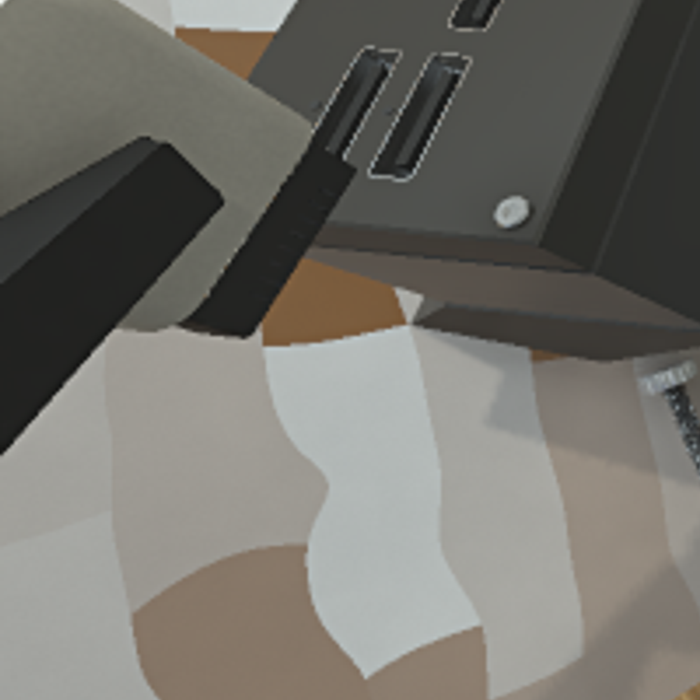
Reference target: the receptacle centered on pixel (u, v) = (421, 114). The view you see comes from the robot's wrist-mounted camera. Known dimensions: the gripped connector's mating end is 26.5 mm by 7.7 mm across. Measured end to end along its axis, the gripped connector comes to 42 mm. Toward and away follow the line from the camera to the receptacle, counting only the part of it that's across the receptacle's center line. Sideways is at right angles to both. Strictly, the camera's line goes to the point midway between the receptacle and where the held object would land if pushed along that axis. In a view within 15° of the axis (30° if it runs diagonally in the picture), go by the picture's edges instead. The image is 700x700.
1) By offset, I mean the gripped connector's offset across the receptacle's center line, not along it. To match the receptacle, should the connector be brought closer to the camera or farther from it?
Farther

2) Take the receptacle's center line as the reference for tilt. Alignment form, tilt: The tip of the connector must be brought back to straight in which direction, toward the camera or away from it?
The tip must be brought back 4° toward the camera.

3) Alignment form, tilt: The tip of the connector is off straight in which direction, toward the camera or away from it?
The tip is off straight by 4° away from the camera.

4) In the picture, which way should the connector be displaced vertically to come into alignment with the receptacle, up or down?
Up

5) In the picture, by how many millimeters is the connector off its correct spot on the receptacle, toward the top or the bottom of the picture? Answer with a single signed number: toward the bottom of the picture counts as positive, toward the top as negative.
+27.4 mm

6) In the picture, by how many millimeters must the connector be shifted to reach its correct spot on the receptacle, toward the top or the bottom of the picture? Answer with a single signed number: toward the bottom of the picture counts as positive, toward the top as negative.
-27.4 mm

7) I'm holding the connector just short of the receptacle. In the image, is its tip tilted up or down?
Down

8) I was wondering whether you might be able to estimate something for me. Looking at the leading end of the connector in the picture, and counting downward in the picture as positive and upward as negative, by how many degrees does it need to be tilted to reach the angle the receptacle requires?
-6°

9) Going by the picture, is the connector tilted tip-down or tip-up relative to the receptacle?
tip-down
